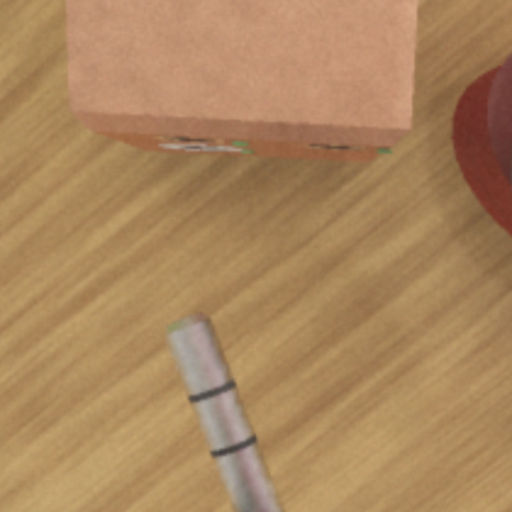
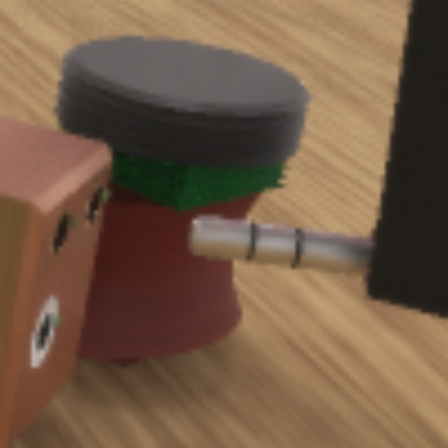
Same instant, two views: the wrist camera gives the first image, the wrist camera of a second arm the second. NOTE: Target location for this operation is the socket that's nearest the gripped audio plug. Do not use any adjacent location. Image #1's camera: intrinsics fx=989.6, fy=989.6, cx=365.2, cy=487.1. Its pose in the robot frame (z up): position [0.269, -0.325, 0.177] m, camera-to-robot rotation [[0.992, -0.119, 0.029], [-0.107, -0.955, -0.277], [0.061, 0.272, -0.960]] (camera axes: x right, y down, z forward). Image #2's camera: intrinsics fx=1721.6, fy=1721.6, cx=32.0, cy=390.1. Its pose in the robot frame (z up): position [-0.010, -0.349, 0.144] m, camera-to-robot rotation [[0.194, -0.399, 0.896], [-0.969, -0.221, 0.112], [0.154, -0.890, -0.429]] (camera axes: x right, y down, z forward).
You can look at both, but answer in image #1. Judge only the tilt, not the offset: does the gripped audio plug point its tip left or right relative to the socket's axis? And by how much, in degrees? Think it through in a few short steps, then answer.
Tip at [183, 318]
20 mm back along its center line: [241, 465]
If it were straight, that would be at [184, 473]
The difference has a component of 56.8 px right
At about 7.79 px/mm, that's 56.8 / 7.79 = 7.3 mm
Its rear end leans asin(7.3 / 20) = 21° that way, so its tip points left
So: left, 21°
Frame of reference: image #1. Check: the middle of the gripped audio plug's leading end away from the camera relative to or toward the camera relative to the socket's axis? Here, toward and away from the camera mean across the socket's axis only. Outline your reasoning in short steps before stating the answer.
Image #1: tip at [183, 318], socket at [189, 139]
Image #2: tip at [191, 234], socket at [61, 233]
Let g be the gap along the axis, d the offset away from image #1's camera, and s the offset to the right in image #1
s ≈ -0.8 mm
In image #1 it looks 21.1 mm out along the axis: 1.0 g + 0.06 d = 21.1
In image #2 it looks -5.3 mm across the axis (down is positive): 0.97 d - 0.25 s = -5.3
Solving: g = 21.4 mm, d = -5.7 mm
So: toward
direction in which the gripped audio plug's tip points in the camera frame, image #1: [-0.32, -0.91, -0.27]
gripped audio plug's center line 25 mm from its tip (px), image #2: [343, 254]
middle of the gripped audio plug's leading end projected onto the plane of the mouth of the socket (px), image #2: [66, 200]
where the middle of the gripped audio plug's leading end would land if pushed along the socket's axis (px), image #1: [183, 136]
